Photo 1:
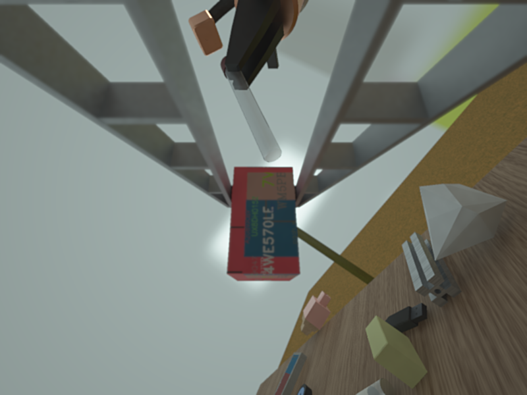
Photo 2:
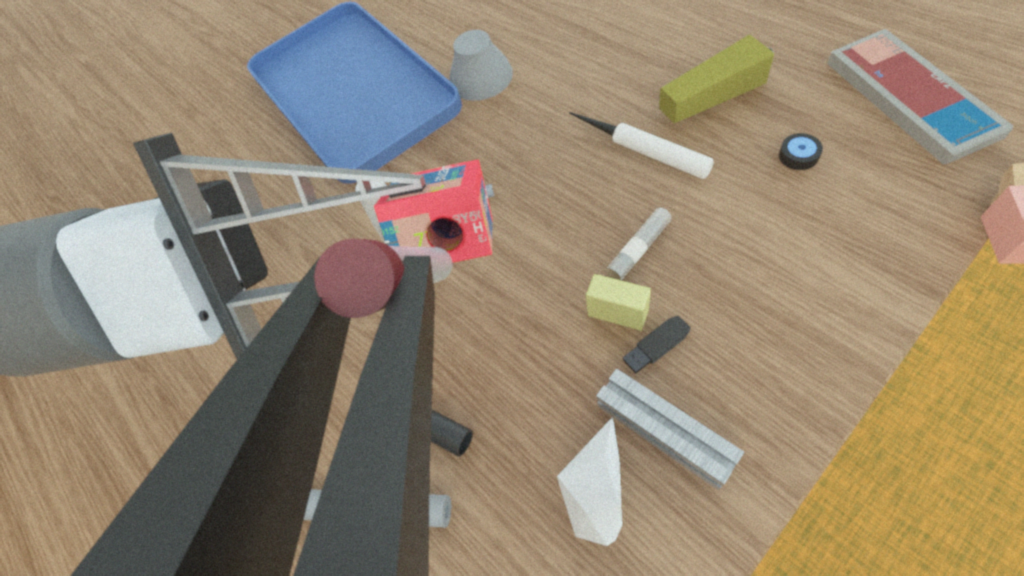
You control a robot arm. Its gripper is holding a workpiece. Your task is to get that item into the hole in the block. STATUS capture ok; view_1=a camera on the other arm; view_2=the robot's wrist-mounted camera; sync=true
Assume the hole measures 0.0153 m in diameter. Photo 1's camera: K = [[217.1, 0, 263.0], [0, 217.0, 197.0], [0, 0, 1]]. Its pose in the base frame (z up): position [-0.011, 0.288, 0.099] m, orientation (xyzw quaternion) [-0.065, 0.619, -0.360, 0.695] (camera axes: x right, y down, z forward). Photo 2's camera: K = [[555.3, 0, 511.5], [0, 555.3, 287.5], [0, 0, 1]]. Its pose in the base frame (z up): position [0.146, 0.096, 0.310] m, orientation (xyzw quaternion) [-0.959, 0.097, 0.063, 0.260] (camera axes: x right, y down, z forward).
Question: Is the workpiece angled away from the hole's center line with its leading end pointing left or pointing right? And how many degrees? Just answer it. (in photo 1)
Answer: 20 degrees right

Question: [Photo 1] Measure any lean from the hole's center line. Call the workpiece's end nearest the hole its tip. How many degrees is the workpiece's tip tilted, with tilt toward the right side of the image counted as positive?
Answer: 20°
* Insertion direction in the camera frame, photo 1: [0.00, 0.91, -0.42]
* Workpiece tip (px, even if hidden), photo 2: (435, 264)
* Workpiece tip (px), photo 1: (273, 156)
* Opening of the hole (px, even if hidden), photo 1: (268, 187)
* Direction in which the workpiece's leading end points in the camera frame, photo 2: [0.01, -0.07, 1.00]
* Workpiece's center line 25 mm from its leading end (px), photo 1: (260, 129)
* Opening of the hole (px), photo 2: (444, 236)
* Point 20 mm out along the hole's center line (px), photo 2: (439, 253)

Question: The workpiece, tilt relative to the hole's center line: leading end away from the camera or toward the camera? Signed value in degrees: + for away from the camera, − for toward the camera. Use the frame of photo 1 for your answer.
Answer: -1

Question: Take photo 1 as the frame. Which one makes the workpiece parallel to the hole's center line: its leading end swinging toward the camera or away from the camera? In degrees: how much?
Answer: 1 degree away
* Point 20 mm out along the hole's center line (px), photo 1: (267, 160)
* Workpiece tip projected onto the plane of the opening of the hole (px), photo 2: (441, 245)
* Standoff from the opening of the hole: 22 mm

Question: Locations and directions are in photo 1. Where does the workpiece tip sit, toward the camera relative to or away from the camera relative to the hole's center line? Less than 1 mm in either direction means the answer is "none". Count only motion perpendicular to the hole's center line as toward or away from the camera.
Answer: Toward

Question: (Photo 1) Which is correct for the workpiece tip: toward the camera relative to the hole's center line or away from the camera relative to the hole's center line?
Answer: Toward
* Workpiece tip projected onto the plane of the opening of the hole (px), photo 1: (273, 186)
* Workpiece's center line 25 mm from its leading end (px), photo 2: (424, 266)
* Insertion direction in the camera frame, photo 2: [-0.03, -0.41, 0.91]

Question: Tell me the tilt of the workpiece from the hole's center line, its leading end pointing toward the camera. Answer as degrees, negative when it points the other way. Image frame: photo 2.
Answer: -19

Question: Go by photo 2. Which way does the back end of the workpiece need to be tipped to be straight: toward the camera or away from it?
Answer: The back end needs to be tipped away from the camera.

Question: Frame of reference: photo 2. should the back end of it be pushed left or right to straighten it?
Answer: right

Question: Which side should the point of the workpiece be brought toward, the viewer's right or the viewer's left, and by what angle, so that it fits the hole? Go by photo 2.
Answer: The viewer's left, 8°
